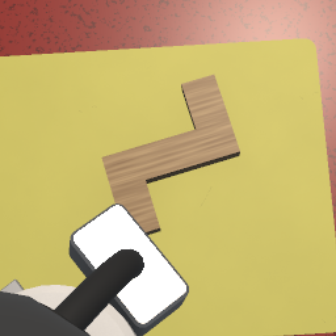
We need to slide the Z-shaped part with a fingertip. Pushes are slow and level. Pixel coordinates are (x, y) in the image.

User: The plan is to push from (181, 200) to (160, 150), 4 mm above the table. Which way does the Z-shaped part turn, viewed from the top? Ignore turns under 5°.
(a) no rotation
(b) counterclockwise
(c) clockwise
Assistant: c
